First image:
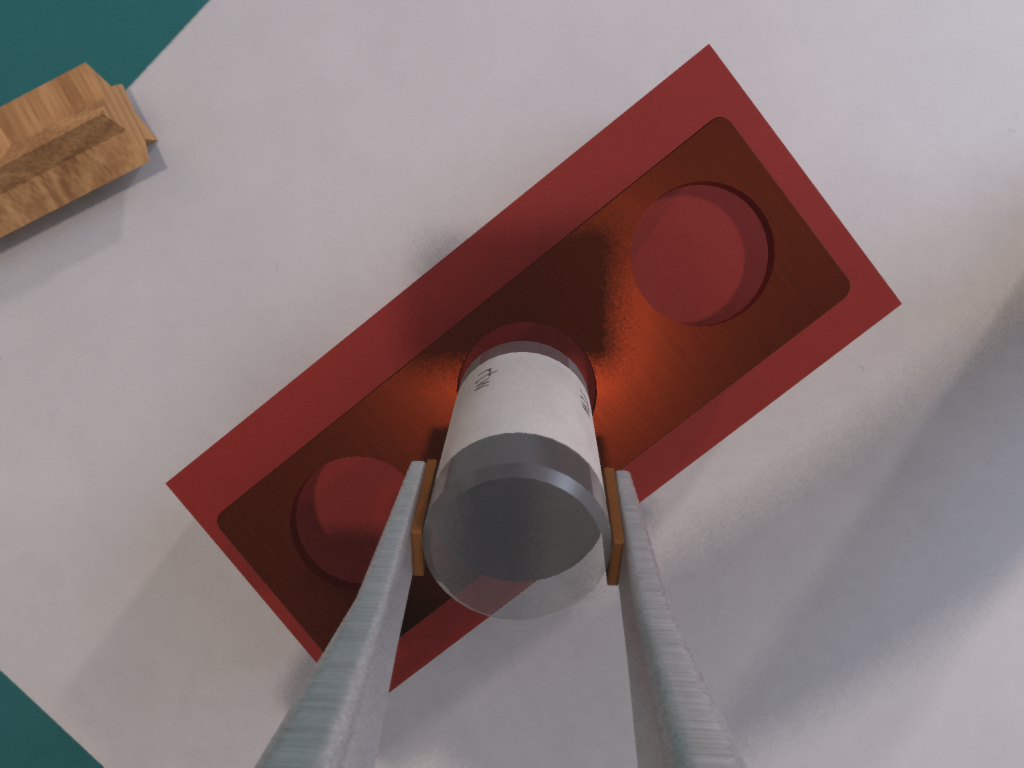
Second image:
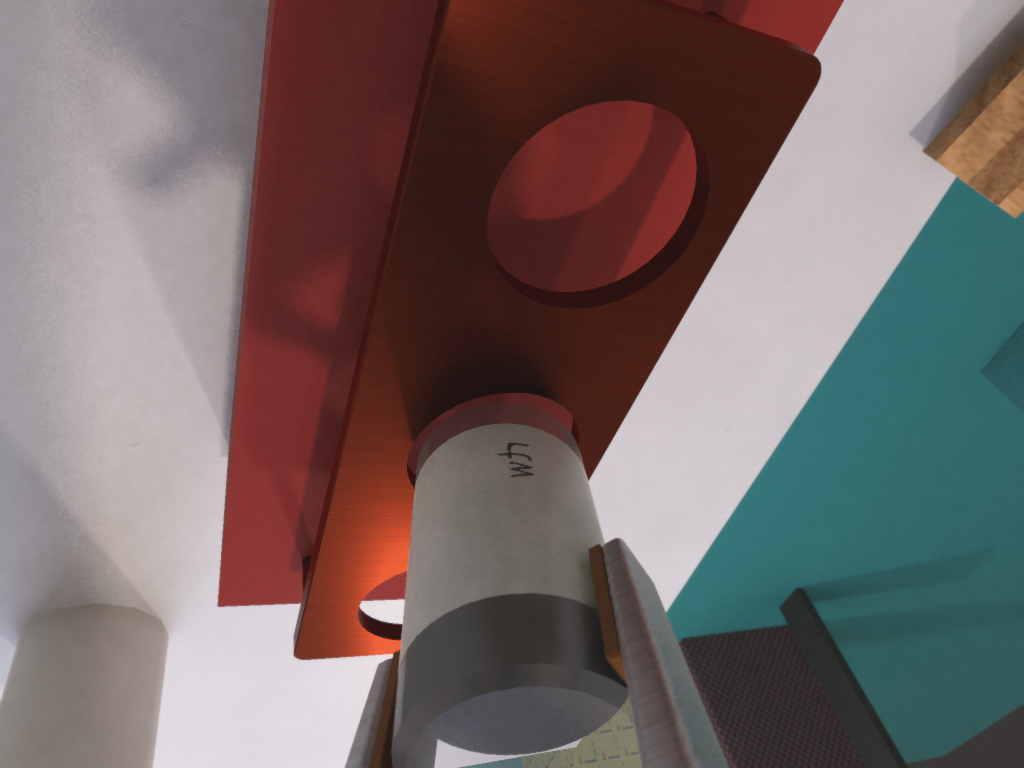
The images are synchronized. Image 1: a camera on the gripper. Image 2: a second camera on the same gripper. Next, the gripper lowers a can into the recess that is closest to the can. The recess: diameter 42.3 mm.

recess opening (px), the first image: (526, 392)
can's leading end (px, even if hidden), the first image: (523, 399)
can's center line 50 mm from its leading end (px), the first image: (519, 490)
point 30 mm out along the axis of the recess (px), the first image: (527, 404)
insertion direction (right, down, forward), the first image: [0.02, -0.09, 1.00]
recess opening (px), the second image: (495, 456)
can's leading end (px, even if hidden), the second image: (499, 468)
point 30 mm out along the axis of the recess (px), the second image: (525, 563)
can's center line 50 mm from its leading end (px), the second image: (514, 639)
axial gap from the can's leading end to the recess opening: 5.4 mm
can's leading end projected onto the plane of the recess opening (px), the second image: (494, 451)
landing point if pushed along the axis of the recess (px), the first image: (523, 397)

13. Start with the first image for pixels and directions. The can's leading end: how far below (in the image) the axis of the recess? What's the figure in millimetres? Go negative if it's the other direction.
1.7

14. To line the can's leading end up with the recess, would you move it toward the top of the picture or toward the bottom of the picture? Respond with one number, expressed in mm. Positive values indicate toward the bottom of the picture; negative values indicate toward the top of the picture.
-1.7

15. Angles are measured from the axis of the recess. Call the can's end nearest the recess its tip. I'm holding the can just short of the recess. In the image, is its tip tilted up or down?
Up

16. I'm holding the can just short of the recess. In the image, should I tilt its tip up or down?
Down

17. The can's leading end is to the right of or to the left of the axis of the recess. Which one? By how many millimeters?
left, 1.0 mm

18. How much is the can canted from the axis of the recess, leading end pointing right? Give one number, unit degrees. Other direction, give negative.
1

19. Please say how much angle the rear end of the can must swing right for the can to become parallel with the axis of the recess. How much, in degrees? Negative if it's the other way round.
1
